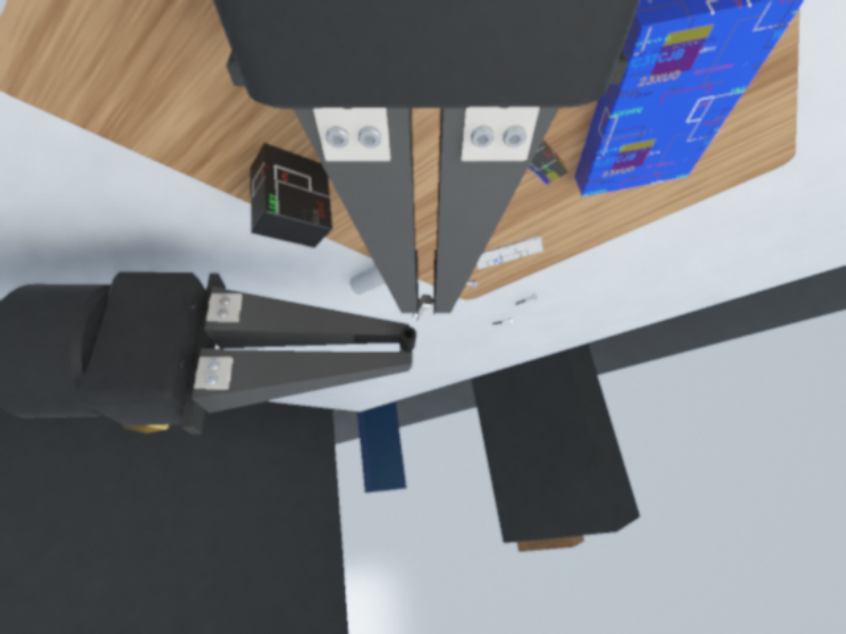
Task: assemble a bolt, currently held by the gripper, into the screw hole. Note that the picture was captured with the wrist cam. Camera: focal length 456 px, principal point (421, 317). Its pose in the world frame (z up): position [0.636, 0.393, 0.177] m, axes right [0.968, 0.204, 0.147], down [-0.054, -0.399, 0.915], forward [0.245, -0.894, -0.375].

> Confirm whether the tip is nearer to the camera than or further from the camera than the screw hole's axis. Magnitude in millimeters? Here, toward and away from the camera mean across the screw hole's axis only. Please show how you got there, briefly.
Tip at (415, 317), screw hole at (408, 333)
Gap along the axis ≈ 24.3 mm
Pushed straight in, it lands at (412, 337)
Its miss has a component of 3.4 px nearer to the camera
Scale that way ≈ 1.63 px/mm
Offset = 3.4 / 1.63 = 2.1 mm
Answer: nearer, 2.1 mm
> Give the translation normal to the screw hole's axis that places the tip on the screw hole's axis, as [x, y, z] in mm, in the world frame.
[-2.0, -0.5, -2.6]
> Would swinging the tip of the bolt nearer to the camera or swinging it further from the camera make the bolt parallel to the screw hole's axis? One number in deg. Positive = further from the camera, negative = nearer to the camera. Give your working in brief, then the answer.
Tip at (415, 317)
20 mm back along its center line: (425, 302)
If it were straight, that would be at (417, 298)
The difference has a component of 2.6 px nearer to the camera
At about 1.86 px/mm, that's 2.6 / 1.86 = 1.4 mm
Its tail end leans asin(1.4 / 20) = 4° that way, so its tip points further from the camera
Answer: -4
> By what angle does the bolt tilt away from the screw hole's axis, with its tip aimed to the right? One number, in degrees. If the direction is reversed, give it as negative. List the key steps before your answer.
Tip at (415, 317)
20 mm back along its center line: (425, 302)
If it were straight, that would be at (417, 298)
The difference has a component of 7.8 px to the right
At about 2.13 px/mm, that's 7.8 / 2.13 = 3.7 mm
Its tail end leans asin(3.7 / 20) = 11° that way, so its tip points to the left
Answer: -11
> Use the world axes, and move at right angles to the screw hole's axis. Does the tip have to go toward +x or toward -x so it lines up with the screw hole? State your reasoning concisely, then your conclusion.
Move to the right ≈ -2.6 mm, along [0.96, 0.14, 0.24]
Move further from the camera ≈ 2.1 mm, along [0.24, -0.04, -0.97]
x: -2.6 × 0.96 + 2.1 × 0.24 = -2.0 mm
Answer: -x
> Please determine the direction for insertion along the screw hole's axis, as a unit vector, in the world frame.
[0.13, -0.99, 0.07]
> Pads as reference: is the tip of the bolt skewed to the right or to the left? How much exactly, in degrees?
left, 14°
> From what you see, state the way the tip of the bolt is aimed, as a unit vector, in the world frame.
[-0.03, -1.00, -0.04]
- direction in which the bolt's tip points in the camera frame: [-0.24, 0.36, 0.90]
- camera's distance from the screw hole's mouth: 25.5 cm
